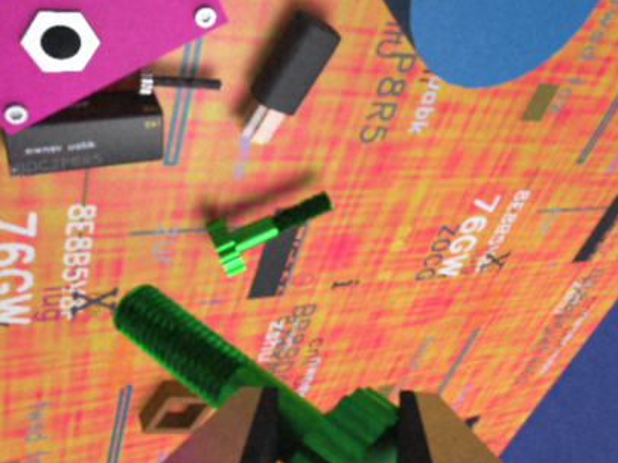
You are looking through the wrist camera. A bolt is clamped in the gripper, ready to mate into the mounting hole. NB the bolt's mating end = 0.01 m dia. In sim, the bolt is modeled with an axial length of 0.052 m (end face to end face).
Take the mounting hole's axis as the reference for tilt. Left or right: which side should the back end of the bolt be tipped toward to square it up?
Left
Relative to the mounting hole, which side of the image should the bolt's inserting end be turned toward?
Right
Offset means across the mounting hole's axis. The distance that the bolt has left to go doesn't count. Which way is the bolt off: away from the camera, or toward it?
away
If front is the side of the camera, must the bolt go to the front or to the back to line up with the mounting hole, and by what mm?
To the front, 2.7 mm.
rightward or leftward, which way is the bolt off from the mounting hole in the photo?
leftward
